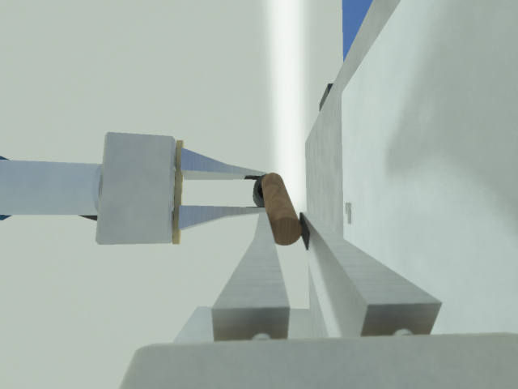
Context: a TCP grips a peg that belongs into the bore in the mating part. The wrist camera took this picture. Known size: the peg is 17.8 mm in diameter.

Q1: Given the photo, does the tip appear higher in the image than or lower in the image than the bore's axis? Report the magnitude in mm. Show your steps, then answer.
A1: Tip at (272, 183), bore at (269, 189)
Gap along the axis ≈ 16.3 mm
Pushed straight in, it lands at (270, 187)
Its miss has a component of 2.2 px up in the image
Scale that way ≈ 1.12 px/mm
Offset = 2.2 / 1.12 = 2.0 mm
Final answer: 2.0 mm higher

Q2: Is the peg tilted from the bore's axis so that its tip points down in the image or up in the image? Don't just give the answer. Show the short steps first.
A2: Tip at (272, 183)
50 mm back along its center line: (279, 210)
If it were straight, that would be at (280, 166)
The difference has a component of 42.2 px down in the image
At about 1.59 px/mm, that's 42.2 / 1.59 = 26.5 mm
Its tail end leans asin(26.5 / 50) = 32° that way, so its tip points up in the image
Final answer: Up

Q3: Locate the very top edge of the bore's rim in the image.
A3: (269, 177)

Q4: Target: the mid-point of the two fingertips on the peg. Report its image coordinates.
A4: (283, 220)

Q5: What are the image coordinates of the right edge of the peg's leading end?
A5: (283, 183)

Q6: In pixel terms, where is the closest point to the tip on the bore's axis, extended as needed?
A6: (271, 185)
